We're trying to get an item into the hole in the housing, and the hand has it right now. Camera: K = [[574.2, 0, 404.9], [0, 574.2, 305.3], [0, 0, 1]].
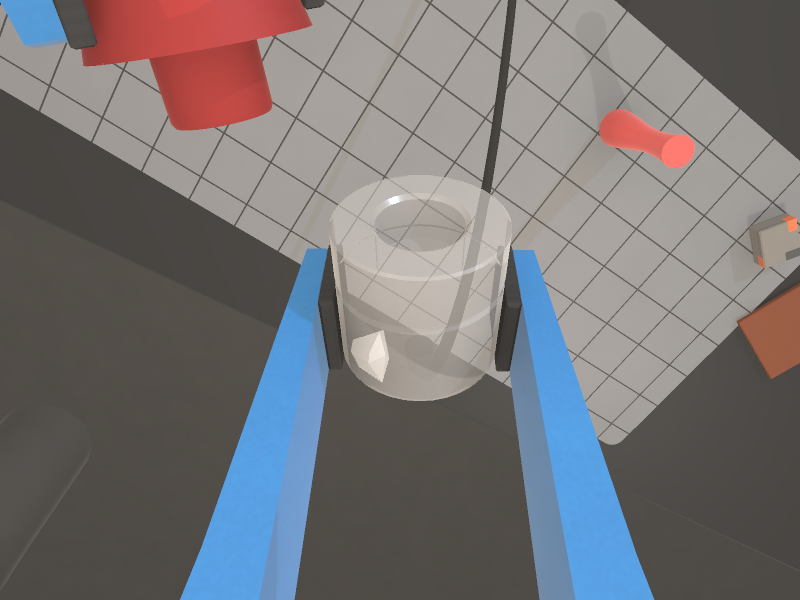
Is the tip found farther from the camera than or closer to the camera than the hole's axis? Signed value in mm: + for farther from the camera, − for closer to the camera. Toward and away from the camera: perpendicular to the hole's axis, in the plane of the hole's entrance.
-2.2
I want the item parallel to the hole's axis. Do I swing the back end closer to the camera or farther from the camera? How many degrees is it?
14° closer
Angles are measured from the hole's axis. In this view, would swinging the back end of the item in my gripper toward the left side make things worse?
Yes
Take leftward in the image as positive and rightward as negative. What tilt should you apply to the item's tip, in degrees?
6°
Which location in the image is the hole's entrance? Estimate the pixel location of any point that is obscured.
(420, 220)
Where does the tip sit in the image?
(223, 117)
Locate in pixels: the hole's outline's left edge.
(374, 224)
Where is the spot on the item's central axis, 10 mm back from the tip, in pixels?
(197, 25)
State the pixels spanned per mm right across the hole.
6.7
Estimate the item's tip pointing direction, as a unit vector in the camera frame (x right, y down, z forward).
[0.14, 0.86, 0.49]
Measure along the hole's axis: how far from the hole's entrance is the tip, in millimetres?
18.8 mm
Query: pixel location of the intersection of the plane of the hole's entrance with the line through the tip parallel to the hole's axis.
(253, 244)
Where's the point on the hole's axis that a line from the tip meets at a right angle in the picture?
(421, 96)
